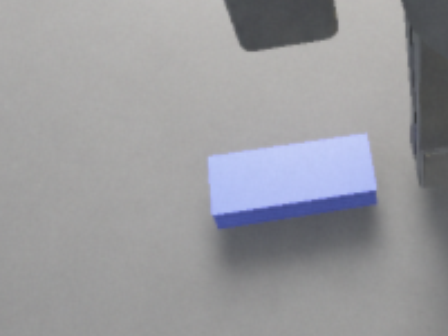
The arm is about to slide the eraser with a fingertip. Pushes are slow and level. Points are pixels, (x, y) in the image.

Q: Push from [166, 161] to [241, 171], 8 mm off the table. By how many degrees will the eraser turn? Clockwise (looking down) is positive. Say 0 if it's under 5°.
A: 0
